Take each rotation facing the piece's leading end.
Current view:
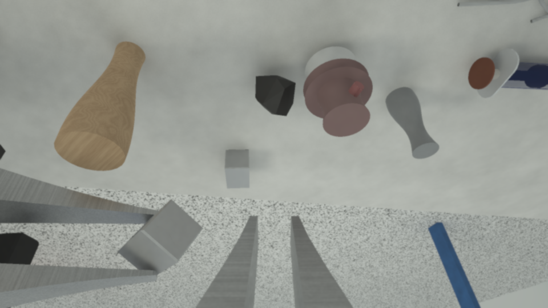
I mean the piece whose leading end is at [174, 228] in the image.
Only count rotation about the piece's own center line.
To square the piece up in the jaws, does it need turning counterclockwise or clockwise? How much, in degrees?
Counterclockwise, 30 degrees
